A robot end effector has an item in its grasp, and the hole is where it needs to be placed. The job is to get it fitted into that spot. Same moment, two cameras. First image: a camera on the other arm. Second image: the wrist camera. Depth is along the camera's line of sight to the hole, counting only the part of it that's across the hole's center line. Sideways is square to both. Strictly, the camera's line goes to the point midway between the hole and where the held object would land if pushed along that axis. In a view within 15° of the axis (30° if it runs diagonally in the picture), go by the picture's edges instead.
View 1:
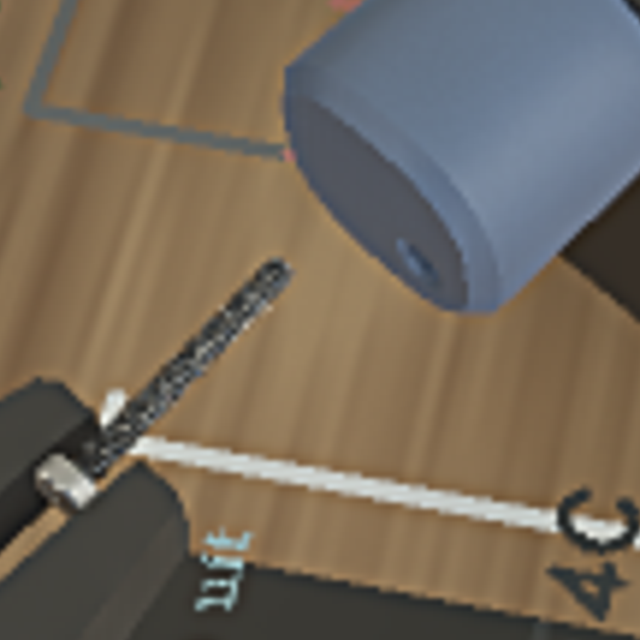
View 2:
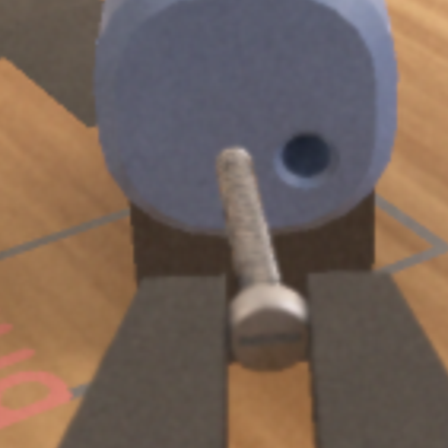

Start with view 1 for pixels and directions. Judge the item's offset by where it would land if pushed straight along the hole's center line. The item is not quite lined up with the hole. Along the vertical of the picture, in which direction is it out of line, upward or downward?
Upward
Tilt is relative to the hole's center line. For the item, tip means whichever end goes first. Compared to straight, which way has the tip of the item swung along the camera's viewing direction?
Away from the camera
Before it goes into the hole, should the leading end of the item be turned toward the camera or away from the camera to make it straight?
toward
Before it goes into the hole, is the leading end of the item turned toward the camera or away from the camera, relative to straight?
away
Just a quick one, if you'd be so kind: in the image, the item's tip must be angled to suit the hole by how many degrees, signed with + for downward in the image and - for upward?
+3°
